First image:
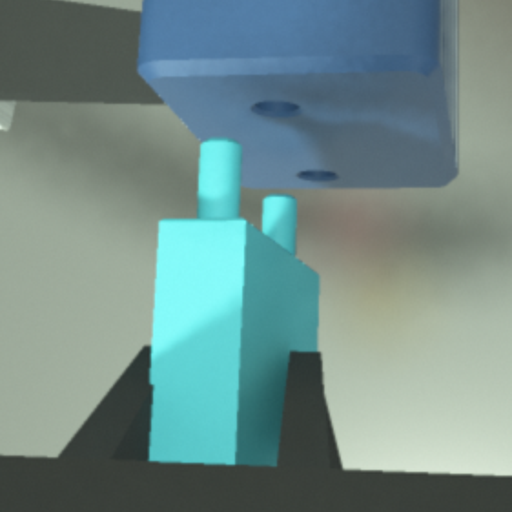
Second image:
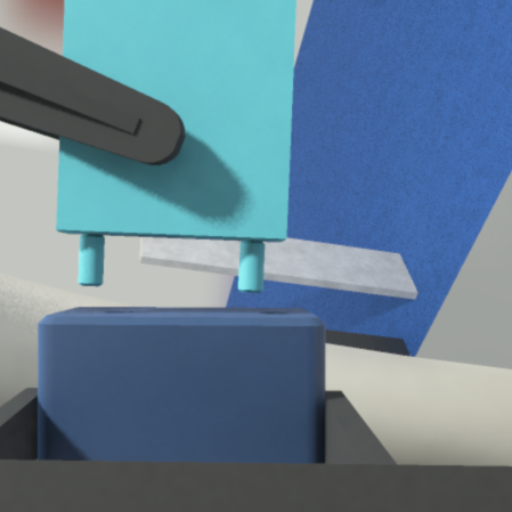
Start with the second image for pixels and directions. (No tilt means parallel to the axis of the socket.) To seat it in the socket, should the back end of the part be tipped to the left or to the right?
left

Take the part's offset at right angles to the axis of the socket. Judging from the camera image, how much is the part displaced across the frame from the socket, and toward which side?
5.4 mm toward the left

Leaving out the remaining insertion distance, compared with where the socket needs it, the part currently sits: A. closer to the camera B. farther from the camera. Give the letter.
A
